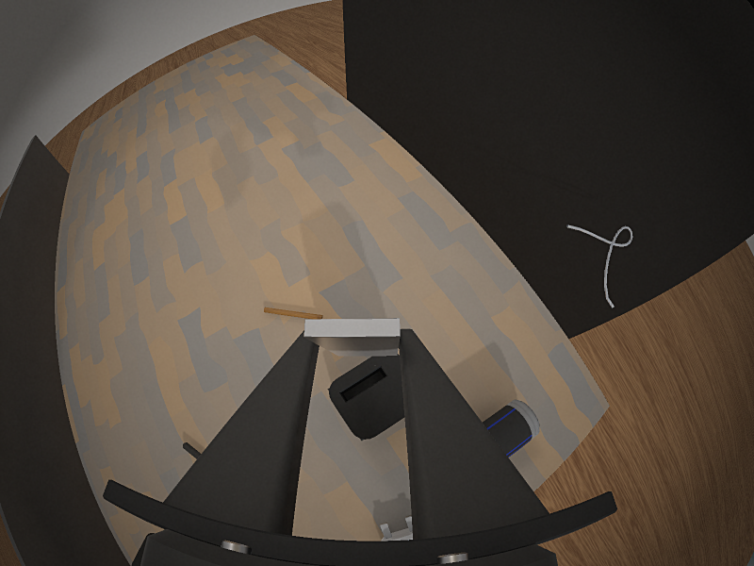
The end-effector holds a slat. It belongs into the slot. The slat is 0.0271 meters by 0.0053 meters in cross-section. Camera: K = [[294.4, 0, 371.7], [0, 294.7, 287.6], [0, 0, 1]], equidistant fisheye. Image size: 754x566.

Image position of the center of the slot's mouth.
[363, 384]
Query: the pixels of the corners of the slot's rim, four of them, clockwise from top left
[340, 392], [380, 366], [386, 375], [346, 401]
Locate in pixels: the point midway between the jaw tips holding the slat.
[358, 336]
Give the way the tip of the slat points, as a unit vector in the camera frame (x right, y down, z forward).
[0.07, 0.32, 0.95]
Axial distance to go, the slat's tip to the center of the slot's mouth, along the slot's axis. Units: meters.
Unclear from nearly end-on: probably 0.0260 to 0.0450 m. A look from the side would help.
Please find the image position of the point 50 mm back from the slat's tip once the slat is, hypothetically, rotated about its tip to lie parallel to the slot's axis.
[367, 320]
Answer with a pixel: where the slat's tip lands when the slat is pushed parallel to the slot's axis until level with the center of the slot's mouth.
[367, 362]
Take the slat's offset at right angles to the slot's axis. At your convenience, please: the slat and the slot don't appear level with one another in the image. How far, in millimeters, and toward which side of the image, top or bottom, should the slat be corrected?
Toward the bottom, 13.3 mm
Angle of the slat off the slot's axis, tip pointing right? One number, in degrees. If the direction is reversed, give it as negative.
5
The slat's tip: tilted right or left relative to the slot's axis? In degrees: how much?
right, 5°
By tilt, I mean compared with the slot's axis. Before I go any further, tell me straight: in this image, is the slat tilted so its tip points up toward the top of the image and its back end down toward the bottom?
Yes
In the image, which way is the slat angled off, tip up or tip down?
Tip up
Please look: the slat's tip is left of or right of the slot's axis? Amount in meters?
right, 0.0023 m
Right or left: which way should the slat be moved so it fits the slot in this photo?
left
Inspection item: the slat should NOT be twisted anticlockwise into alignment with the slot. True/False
False
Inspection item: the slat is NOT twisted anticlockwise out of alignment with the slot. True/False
True
